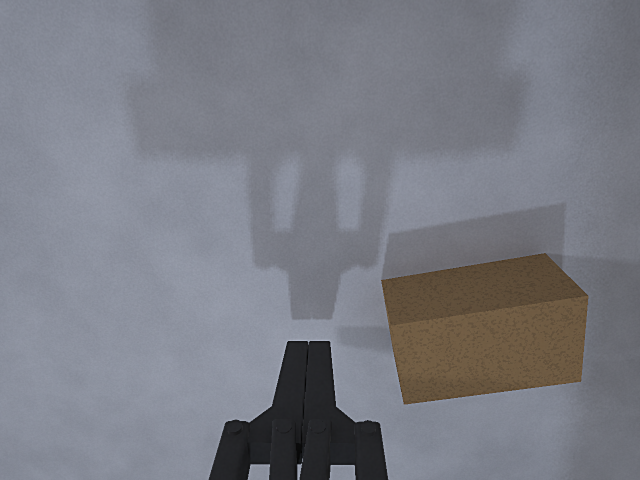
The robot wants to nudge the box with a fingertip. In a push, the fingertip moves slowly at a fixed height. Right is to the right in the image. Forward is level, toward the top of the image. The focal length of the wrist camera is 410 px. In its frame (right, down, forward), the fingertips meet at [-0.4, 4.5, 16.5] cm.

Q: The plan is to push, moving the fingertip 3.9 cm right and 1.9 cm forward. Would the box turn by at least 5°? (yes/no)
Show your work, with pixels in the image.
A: The push goes from [308, 350] to [410, 314].
In the image, it goes mostly right.
The center of mass is at [475, 327].
The push's line passes above the center of mass.
Pushing right, above the center of mass, turns it clockwise.
Answer: yes

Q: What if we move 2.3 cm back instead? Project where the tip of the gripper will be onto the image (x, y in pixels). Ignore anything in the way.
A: [310, 393]

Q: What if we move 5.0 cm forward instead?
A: [307, 239]

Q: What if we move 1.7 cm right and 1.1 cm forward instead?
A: [351, 329]

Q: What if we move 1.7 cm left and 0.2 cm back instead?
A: [267, 354]

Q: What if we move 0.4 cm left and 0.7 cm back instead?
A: [300, 363]

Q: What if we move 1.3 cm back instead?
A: [309, 375]
